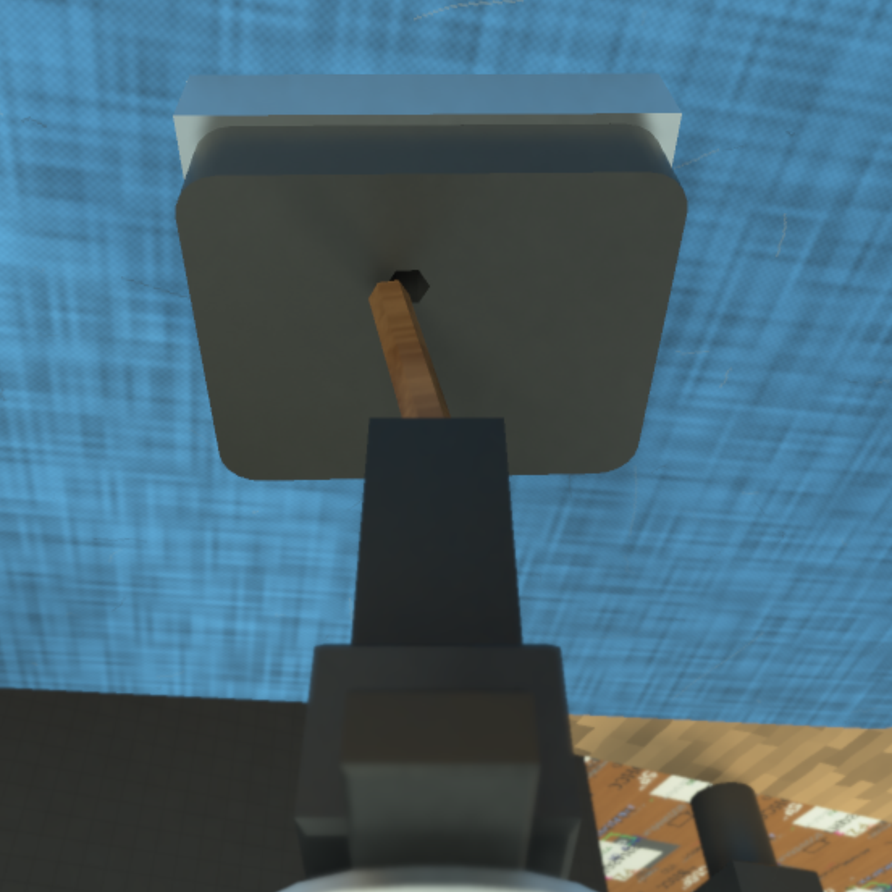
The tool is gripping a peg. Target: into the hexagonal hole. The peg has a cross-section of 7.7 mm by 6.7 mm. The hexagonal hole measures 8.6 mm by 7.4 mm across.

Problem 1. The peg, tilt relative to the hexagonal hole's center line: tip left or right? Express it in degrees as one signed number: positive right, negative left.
-10
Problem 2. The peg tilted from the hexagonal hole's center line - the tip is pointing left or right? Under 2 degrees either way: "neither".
left
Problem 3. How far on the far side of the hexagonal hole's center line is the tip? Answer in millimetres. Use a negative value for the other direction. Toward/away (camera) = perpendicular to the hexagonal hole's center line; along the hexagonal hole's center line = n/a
0
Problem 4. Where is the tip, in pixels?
(388, 295)
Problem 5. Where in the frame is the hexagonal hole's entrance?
(407, 286)
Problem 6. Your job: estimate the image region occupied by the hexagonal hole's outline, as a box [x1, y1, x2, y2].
[386, 270, 428, 303]
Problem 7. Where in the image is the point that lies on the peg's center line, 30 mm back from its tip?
(420, 397)
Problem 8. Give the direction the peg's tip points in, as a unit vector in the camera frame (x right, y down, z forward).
[-0.21, -0.63, 0.75]
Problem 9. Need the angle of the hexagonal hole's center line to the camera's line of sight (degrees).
34 degrees
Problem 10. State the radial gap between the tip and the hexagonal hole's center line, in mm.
4 mm
